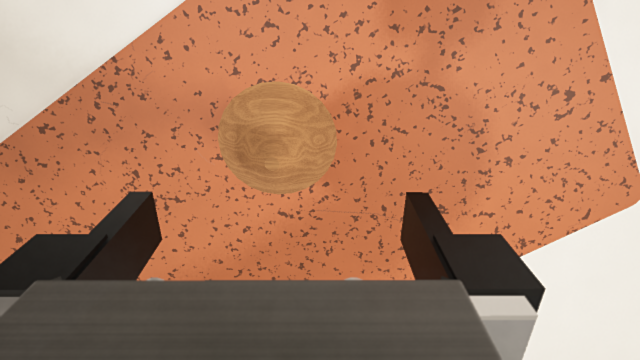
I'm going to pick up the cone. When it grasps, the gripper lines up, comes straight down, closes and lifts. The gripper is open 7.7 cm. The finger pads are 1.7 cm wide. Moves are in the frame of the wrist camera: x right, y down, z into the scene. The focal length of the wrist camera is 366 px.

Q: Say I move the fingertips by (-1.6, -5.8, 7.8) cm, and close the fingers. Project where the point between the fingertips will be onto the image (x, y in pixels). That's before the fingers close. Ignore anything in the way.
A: (267, 91)

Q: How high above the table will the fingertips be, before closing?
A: 0.7 cm

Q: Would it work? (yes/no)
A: no

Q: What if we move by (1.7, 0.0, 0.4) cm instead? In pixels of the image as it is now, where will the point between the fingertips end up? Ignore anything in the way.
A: (332, 212)

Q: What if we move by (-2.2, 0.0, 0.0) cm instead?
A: (212, 214)

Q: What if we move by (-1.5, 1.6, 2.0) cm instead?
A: (248, 251)

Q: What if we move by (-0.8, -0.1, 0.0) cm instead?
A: (256, 211)

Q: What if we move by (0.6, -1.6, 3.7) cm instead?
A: (304, 166)

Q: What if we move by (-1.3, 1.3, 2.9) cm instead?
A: (256, 240)

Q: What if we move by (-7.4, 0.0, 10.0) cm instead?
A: (174, 198)
